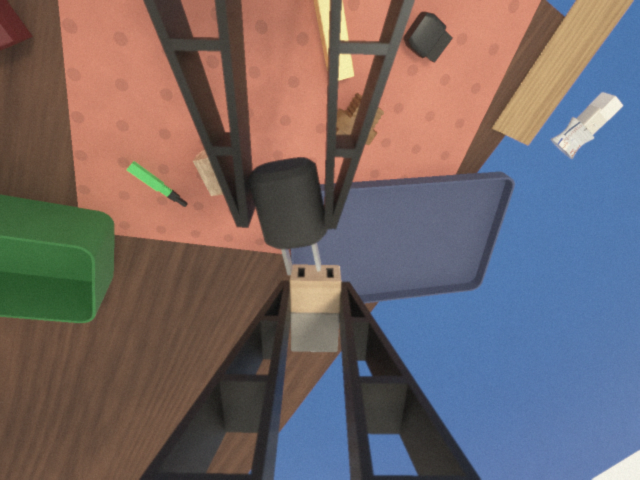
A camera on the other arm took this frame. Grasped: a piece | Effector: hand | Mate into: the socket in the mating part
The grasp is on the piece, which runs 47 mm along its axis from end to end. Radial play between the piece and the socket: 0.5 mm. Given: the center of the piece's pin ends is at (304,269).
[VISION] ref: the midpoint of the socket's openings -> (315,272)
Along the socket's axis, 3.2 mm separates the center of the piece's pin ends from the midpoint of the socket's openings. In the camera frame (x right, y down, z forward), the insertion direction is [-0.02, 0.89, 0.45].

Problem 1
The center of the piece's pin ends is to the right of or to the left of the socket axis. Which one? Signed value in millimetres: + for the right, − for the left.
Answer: -4.8

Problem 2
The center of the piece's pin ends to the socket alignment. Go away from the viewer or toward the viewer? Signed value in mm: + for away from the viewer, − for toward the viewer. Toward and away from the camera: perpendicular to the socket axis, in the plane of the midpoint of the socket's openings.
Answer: 3.1

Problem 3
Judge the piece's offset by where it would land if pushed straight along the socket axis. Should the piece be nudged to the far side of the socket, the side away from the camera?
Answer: Yes

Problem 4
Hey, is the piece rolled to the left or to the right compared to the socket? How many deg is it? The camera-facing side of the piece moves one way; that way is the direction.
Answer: Left, 3°

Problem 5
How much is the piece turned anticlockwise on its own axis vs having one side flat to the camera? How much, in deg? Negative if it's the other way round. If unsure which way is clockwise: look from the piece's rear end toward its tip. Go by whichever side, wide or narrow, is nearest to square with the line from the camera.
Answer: -11

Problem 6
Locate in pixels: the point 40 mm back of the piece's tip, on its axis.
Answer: (284,182)

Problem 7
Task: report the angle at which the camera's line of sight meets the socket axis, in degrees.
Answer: 58°

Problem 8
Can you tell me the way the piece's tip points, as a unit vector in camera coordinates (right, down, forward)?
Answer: [0.17, 0.88, 0.44]

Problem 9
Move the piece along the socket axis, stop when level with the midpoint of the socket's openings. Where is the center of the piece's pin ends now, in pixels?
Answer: (304,276)
